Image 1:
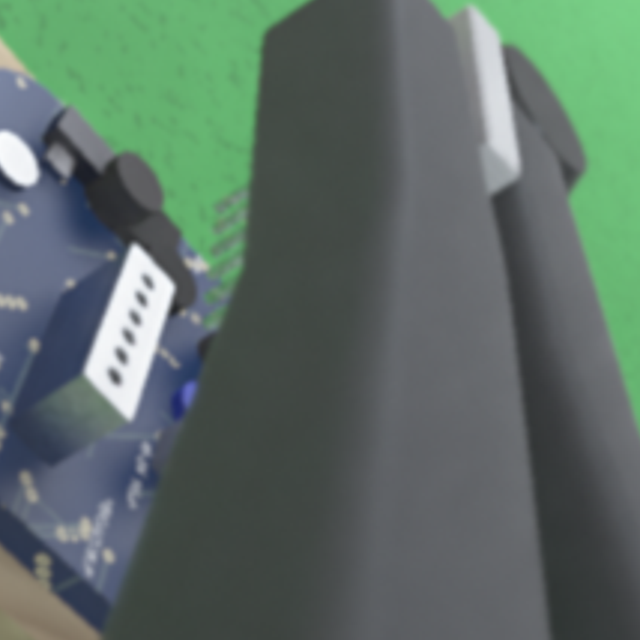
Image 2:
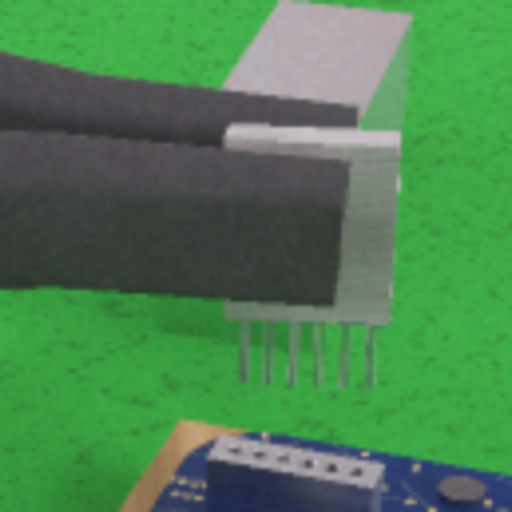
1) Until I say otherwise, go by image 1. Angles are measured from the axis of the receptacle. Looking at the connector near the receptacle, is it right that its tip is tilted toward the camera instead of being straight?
No
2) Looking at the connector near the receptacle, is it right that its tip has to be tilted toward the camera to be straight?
Yes
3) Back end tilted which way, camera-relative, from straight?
Toward the camera.
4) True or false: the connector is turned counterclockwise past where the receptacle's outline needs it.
True
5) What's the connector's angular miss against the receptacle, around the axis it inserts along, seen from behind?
11 degrees counterclockwise
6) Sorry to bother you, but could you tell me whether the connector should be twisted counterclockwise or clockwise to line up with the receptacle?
Clockwise
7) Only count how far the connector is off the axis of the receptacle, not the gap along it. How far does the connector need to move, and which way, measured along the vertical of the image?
1 mm toward the bottom
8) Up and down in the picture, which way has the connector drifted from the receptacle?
Up
